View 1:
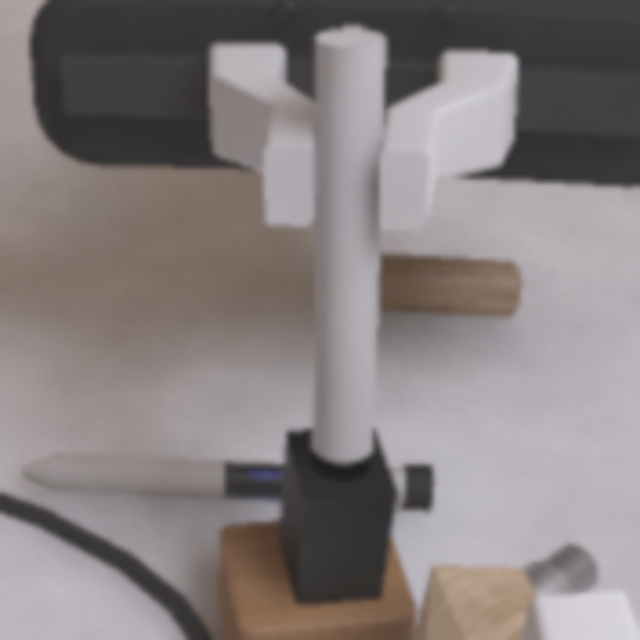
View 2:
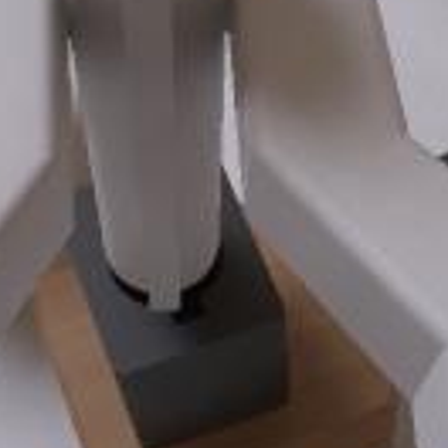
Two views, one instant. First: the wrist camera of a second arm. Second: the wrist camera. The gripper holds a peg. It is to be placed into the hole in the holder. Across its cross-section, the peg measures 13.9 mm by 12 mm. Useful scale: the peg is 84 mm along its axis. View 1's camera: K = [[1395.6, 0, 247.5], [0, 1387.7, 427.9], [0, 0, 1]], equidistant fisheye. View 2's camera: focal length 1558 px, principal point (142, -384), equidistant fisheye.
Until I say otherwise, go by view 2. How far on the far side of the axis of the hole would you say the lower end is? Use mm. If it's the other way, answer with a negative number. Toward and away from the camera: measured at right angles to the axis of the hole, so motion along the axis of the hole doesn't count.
0.0
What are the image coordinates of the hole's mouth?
(165, 255)
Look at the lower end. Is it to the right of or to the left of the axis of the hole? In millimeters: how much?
left, 0.1 mm
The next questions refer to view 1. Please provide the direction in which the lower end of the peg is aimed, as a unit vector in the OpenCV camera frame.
[0.01, 0.86, 0.52]
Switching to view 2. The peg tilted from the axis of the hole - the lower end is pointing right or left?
left
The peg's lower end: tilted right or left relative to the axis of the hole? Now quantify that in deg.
left, 3°
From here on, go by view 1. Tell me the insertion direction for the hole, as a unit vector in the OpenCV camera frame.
[-0.04, 0.79, 0.62]
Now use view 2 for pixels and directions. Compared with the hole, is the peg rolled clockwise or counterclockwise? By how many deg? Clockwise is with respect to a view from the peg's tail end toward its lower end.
clockwise, 16°
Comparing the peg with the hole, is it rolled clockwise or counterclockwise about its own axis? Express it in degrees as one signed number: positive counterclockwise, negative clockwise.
-16
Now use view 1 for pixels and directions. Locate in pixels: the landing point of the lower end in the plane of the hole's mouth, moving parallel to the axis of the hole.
(341, 461)
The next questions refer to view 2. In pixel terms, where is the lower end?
(161, 239)
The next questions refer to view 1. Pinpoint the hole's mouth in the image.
(340, 461)
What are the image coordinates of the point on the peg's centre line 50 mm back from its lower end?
(347, 216)
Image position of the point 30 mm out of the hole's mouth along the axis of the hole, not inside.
(353, 340)
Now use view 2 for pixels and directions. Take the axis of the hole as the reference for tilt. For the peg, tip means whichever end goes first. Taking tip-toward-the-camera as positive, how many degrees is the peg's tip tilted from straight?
-7 degrees
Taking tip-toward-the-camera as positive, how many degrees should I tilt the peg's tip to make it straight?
7 degrees
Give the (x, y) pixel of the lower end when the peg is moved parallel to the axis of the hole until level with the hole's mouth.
(164, 255)
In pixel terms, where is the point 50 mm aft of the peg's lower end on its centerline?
(148, 35)
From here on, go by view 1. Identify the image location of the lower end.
(342, 445)
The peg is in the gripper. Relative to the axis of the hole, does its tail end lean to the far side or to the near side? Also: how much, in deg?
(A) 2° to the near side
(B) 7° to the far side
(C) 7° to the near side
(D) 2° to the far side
B
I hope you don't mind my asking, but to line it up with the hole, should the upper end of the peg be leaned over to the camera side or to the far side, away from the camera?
Camera side
